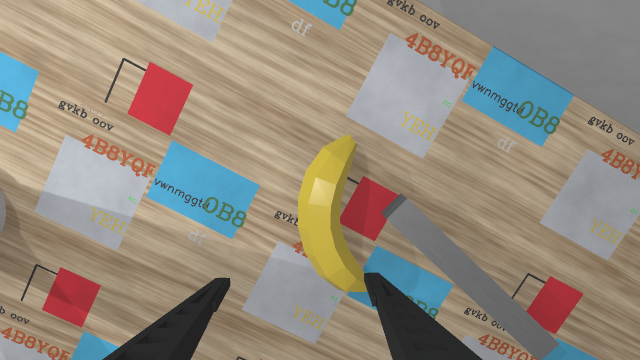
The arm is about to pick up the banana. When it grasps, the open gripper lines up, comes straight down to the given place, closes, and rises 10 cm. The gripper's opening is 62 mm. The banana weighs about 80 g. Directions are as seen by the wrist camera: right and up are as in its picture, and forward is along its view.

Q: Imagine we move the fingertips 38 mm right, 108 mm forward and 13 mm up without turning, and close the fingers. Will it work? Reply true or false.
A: false

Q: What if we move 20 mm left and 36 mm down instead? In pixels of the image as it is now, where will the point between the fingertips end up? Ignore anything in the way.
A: [254, 357]

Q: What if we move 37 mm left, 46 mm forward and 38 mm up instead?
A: [242, 192]

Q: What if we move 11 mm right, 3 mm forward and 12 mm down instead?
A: [321, 301]

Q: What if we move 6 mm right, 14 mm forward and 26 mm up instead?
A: [310, 220]
